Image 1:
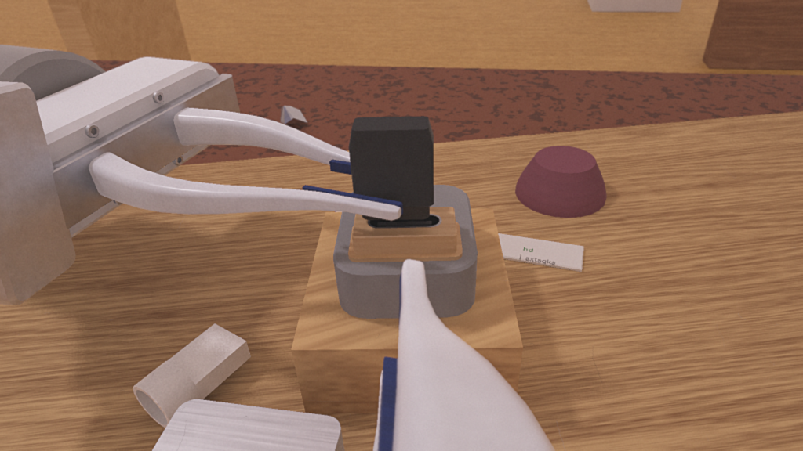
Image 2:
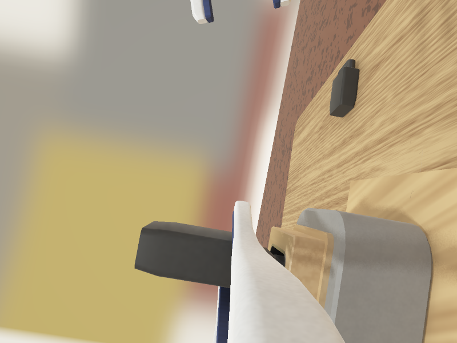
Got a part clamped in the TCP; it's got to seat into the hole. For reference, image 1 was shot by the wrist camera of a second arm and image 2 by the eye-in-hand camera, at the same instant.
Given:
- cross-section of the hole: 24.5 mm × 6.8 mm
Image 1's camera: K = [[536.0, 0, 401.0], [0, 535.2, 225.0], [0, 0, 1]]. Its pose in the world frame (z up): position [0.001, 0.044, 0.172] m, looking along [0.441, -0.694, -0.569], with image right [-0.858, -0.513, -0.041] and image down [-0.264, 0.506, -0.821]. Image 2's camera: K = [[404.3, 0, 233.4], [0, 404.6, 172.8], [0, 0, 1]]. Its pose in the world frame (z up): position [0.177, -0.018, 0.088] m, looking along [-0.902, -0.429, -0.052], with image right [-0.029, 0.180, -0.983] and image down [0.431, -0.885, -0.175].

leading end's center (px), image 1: (395, 215)
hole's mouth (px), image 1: (404, 221)
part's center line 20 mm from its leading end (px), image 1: (392, 164)
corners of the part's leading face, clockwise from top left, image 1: (363, 210), (429, 210), (429, 220), (361, 220)
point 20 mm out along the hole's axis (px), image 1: (402, 170)
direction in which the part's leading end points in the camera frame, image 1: [0.04, 0.82, 0.57]
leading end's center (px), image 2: (269, 263)
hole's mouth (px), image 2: (276, 261)
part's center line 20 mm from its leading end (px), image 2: (198, 251)
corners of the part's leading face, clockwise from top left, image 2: (265, 246), (278, 259), (274, 284), (262, 266)
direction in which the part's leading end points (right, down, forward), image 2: [0.98, 0.18, 0.05]
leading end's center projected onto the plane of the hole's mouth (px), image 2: (277, 264)
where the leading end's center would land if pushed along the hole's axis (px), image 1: (396, 220)
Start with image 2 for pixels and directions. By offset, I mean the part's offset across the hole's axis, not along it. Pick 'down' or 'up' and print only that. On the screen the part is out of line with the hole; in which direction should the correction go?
up
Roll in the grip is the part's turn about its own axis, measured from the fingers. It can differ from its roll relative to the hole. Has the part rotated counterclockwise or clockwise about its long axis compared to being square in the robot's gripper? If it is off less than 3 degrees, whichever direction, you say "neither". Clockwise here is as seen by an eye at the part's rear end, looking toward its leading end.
counterclockwise
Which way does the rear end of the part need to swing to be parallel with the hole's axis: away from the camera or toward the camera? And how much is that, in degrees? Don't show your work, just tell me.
0 degrees
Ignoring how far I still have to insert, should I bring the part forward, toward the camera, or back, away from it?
I should bring it back.
